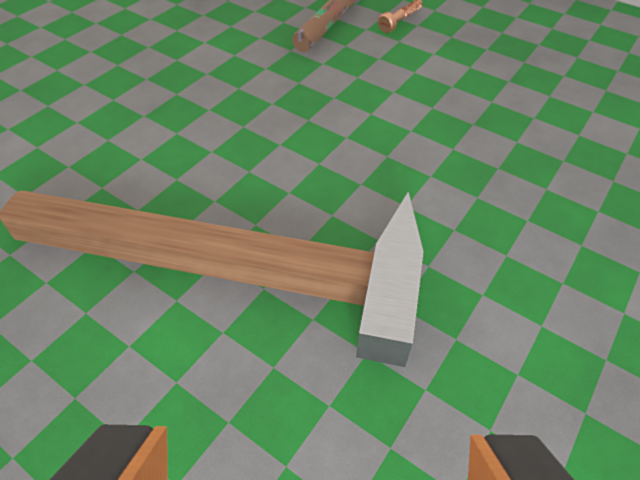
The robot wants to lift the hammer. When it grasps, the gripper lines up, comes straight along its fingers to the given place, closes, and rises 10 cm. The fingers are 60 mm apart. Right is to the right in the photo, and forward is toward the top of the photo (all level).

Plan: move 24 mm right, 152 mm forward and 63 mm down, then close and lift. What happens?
The fingers miss it, and close on air.

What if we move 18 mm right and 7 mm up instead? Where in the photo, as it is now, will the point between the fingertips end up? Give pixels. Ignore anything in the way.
[413, 466]

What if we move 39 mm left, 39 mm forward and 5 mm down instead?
[166, 321]

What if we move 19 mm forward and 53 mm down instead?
[316, 459]

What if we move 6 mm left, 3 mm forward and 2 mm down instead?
[288, 464]
